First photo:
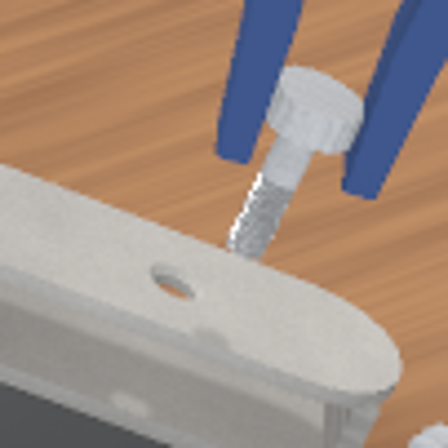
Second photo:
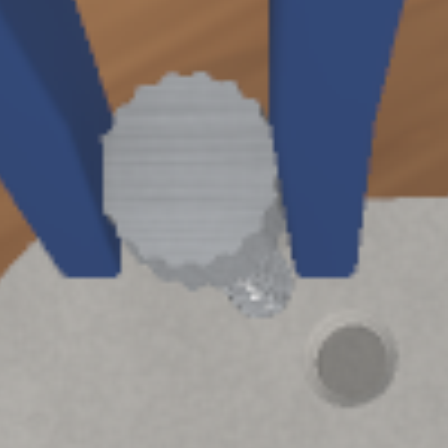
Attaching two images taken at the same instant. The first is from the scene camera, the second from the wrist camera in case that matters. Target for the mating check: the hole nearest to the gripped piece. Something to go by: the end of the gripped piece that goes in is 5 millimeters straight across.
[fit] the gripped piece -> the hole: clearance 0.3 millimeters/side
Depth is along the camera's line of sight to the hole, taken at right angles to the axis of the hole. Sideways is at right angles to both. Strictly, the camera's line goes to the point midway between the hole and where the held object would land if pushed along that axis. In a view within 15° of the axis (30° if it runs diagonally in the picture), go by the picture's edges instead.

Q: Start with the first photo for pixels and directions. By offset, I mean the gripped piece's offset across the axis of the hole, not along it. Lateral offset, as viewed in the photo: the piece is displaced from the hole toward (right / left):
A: Right
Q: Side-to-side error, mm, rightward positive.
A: 6 mm
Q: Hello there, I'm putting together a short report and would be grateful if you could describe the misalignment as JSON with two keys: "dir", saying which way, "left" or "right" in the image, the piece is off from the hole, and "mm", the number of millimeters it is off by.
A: {"dir": "right", "mm": 6}
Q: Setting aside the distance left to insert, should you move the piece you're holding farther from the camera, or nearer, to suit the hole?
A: Farther
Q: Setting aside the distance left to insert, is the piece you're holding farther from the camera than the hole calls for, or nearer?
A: Nearer
